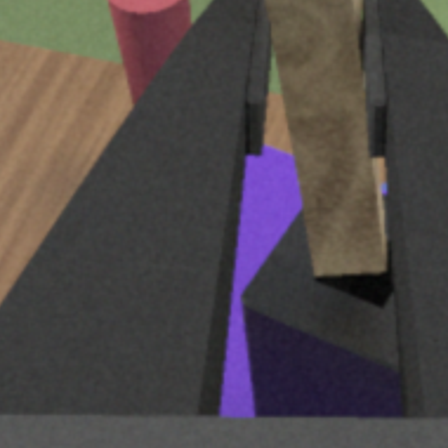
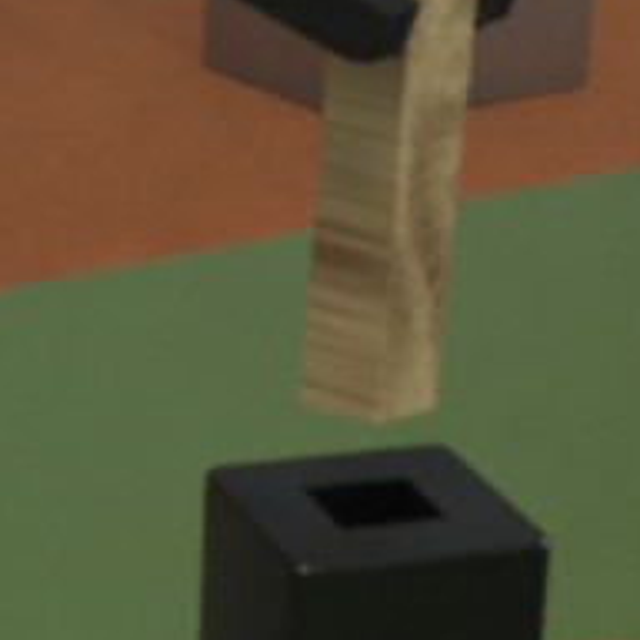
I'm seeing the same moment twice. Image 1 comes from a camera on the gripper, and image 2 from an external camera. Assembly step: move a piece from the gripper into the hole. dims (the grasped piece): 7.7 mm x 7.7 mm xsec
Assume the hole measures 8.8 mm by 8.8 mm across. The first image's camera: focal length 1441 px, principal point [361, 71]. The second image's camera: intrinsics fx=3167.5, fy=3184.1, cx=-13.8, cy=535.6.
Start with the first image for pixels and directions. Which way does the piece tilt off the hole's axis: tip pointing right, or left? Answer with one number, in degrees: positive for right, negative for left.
+4
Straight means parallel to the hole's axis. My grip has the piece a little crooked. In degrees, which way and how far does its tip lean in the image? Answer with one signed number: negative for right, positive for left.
-4°
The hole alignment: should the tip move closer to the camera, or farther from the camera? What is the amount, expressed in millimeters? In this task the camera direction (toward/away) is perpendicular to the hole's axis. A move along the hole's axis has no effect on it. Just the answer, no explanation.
Farther, 3 mm
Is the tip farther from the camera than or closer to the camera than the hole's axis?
Closer
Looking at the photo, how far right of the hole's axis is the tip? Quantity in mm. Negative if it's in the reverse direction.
-2
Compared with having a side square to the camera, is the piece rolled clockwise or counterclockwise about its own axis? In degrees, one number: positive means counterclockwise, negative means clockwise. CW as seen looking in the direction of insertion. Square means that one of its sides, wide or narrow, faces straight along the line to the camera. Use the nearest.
-6
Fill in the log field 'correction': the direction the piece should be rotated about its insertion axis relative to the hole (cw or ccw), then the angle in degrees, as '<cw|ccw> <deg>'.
cw 28
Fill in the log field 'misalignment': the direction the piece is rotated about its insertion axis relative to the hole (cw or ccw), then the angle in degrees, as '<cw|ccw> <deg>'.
ccw 28
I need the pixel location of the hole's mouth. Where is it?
[365, 265]
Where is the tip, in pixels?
[350, 245]
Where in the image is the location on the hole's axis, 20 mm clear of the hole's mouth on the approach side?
[363, 147]
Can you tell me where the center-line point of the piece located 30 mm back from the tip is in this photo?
[321, 51]
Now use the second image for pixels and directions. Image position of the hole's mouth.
[374, 502]
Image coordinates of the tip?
[367, 404]
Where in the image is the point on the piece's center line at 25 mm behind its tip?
[395, 91]
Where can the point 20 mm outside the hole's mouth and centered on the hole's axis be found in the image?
[388, 261]
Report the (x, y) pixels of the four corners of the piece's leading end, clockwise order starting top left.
[298, 400], [361, 384], [435, 407], [373, 425]
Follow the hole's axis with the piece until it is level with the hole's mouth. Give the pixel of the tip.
[362, 487]
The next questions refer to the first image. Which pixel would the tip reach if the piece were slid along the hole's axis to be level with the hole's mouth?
[351, 284]
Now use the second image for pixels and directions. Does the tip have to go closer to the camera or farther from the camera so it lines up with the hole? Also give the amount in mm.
Closer, 3 mm
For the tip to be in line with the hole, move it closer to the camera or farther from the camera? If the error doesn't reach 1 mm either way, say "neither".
Closer
